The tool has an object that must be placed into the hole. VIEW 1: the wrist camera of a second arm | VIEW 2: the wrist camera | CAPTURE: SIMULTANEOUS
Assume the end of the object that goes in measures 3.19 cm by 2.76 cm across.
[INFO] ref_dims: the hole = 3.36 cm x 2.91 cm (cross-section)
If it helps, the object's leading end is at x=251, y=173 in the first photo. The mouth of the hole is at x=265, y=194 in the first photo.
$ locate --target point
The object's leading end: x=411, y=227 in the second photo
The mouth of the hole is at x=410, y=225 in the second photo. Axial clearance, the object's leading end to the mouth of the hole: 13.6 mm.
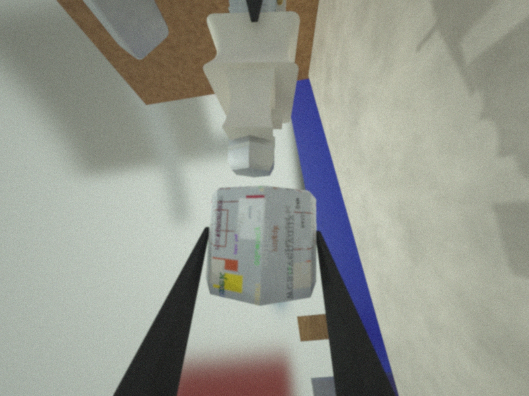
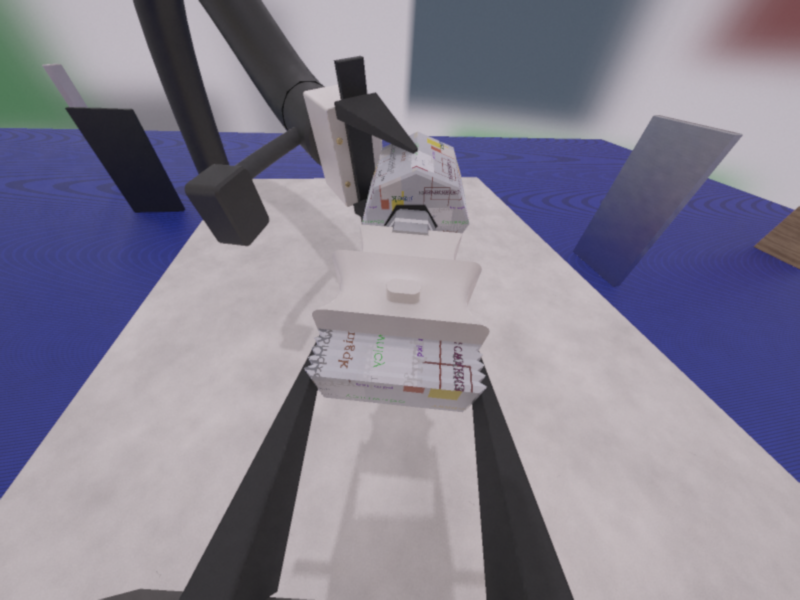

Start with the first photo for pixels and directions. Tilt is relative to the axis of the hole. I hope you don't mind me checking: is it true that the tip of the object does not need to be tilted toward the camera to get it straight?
No
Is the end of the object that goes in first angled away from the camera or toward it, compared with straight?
away
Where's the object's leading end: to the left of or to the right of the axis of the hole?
Left
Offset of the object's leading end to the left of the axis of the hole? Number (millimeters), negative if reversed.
+9
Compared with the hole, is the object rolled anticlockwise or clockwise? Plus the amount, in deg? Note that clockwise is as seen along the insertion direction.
Clockwise, 4°
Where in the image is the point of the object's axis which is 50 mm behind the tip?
x=255, y=98
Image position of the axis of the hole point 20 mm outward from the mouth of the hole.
x=266, y=163
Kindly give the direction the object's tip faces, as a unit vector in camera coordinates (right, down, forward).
[-0.04, 0.99, -0.09]
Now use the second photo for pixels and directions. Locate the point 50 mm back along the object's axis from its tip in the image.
x=403, y=298
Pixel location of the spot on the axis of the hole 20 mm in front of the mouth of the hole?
x=409, y=247
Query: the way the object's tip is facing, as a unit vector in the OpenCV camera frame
[0.09, -0.79, 0.60]
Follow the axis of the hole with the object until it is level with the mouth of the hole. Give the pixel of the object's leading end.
x=412, y=213
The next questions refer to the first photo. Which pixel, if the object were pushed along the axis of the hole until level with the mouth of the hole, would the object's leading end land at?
x=250, y=194
